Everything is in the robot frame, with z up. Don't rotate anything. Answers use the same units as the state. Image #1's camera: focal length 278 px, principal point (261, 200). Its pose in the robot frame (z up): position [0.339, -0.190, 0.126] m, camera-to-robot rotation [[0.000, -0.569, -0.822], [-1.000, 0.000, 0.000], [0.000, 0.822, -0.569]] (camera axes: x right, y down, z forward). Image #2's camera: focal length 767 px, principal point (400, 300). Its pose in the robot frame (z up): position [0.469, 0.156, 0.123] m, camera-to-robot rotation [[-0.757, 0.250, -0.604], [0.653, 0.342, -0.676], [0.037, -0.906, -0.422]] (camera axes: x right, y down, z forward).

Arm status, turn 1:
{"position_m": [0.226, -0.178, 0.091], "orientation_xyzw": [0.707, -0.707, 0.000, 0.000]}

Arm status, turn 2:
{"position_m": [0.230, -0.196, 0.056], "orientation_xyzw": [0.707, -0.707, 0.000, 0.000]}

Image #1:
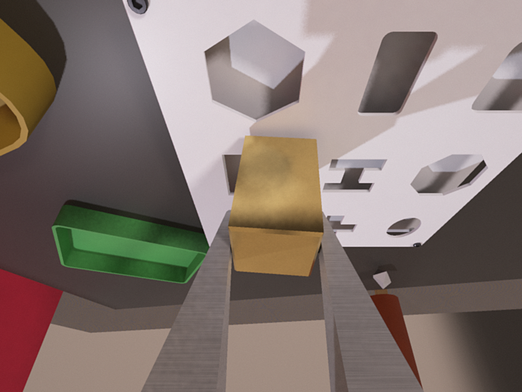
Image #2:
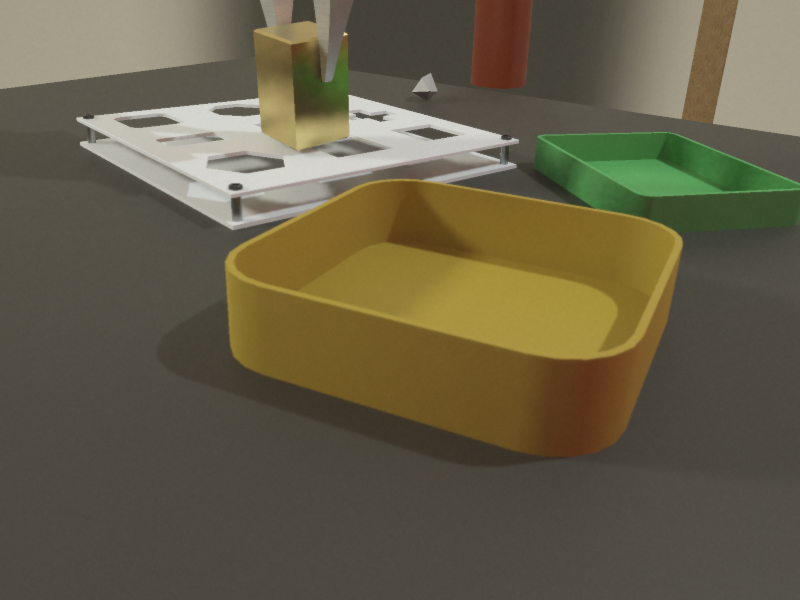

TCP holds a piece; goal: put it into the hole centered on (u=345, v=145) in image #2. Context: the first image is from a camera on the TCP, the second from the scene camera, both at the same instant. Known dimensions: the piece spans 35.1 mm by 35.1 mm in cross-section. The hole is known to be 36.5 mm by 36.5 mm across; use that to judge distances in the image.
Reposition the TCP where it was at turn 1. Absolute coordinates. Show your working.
Now at [0.230, -0.196, 0.056]
Move by [-0.004, 0.018, 0.035]
x: 0.230 - 0.004 = 0.226
y: -0.196 + 0.018 = -0.178
z: 0.056 + 0.035 = 0.091
Answer: [0.226, -0.178, 0.091]
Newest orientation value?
[0.707, -0.707, 0.000, 0.000]
